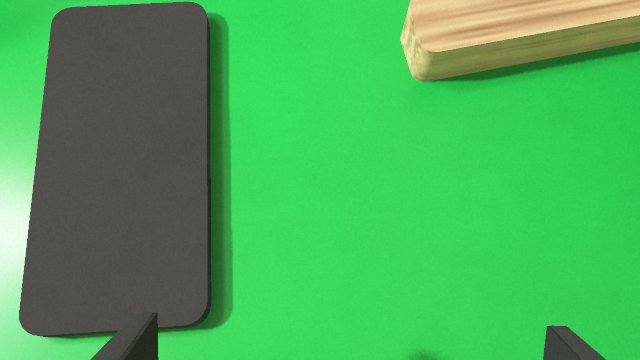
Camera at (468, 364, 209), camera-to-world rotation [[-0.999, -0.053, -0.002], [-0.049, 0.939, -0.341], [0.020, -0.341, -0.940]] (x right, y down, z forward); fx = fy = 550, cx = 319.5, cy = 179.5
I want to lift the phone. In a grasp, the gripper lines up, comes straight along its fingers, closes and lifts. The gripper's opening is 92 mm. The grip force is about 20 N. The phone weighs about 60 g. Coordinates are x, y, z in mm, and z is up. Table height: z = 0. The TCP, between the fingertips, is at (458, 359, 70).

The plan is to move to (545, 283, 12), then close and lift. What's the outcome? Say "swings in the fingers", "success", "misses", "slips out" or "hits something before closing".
success
